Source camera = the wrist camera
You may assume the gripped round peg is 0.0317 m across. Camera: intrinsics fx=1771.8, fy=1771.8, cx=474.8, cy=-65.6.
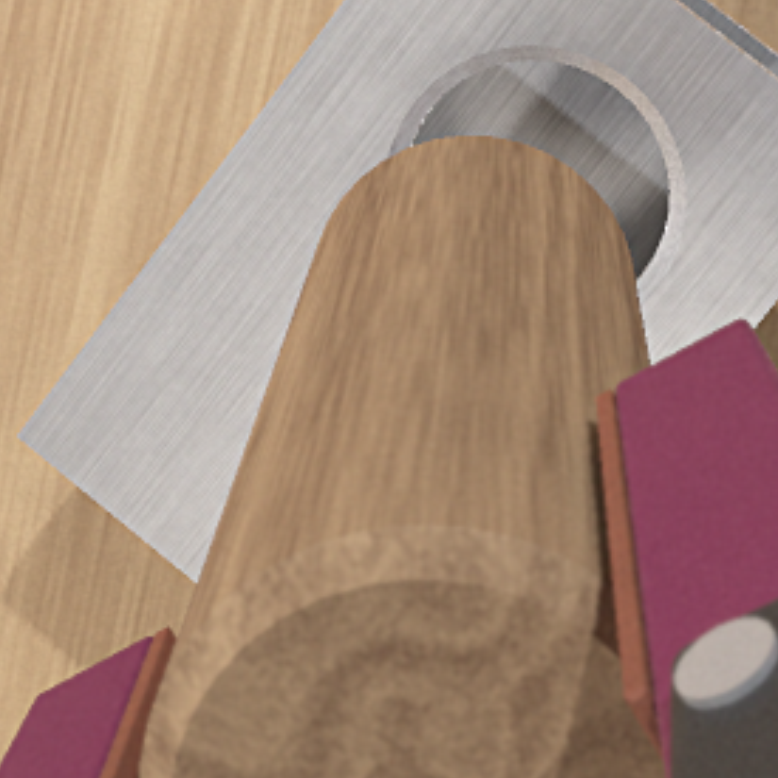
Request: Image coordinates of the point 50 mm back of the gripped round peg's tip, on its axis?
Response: (453, 531)

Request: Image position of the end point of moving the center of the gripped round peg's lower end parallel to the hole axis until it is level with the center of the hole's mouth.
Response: (515, 205)

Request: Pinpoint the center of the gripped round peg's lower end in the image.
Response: (473, 285)

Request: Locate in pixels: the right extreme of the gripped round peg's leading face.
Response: (613, 285)

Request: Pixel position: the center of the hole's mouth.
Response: (533, 196)

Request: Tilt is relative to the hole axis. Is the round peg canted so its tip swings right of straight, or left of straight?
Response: Left

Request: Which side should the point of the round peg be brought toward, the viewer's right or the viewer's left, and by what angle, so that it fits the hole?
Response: The viewer's right, 6.0°

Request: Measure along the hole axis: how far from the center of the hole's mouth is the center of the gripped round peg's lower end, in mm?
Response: Unclear when looking along the axis: roughly 24 to 46 mm. A look from the side would help.

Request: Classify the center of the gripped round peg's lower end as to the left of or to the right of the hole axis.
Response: left

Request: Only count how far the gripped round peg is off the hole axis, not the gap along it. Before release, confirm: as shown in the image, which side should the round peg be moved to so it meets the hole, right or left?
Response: Right

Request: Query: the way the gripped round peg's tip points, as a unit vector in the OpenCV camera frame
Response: [0.03, -0.15, 0.99]

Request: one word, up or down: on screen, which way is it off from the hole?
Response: down

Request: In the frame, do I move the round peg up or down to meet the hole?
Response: up

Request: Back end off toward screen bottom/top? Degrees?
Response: Toward screen bottom, 5.2°

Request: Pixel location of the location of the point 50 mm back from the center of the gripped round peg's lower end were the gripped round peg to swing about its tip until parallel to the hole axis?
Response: (378, 467)

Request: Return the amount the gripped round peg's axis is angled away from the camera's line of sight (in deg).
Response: 20.0 deg

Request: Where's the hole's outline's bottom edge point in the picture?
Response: (533, 329)
